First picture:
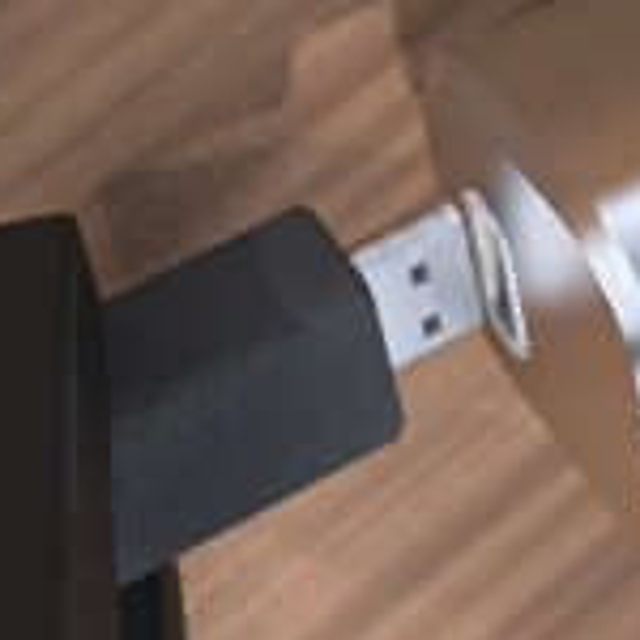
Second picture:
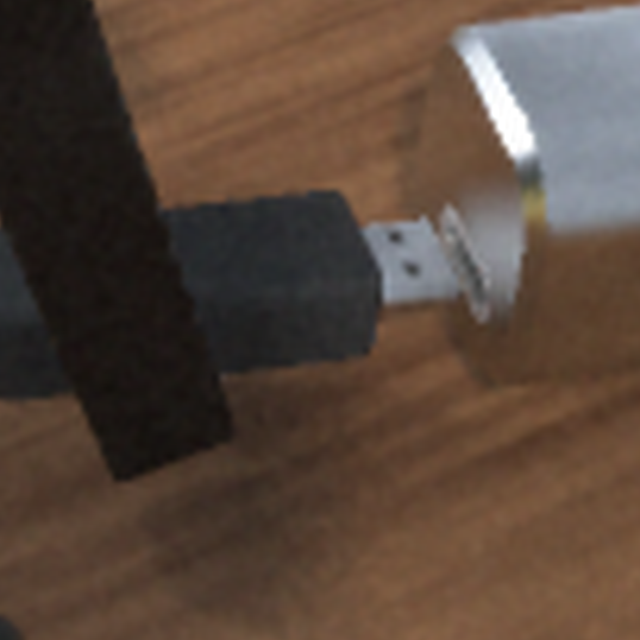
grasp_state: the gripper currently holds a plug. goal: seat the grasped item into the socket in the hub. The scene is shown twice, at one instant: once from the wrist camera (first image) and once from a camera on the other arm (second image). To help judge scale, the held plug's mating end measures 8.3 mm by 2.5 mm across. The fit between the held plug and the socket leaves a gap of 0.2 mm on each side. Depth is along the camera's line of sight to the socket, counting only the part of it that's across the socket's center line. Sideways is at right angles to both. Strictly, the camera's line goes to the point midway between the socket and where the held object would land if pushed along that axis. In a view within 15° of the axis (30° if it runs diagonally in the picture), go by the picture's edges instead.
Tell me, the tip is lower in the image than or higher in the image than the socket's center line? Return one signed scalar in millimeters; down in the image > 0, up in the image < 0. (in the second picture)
-0.5
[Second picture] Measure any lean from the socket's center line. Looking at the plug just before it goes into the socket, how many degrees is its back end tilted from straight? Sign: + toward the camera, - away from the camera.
+2°
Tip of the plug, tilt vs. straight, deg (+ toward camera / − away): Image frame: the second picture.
-2°
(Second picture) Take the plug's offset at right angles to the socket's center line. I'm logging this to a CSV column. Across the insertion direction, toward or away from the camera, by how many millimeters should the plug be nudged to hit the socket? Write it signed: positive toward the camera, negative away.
1.3
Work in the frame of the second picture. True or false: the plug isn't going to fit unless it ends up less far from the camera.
True
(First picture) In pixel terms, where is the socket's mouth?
[495, 273]
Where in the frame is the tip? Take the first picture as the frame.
[465, 259]
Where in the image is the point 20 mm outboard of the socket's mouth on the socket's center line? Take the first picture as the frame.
[169, 429]
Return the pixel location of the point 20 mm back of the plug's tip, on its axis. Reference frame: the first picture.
[142, 425]
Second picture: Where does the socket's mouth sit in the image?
[466, 264]
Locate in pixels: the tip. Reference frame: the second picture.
[443, 260]
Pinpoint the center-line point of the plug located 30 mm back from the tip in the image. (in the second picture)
[60, 307]
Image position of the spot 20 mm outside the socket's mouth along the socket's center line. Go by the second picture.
[211, 298]
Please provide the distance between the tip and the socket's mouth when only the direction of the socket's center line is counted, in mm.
1.3 mm
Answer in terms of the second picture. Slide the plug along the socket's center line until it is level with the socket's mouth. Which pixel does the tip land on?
[459, 258]
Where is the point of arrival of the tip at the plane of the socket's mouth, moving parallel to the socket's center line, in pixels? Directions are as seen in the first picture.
[486, 249]
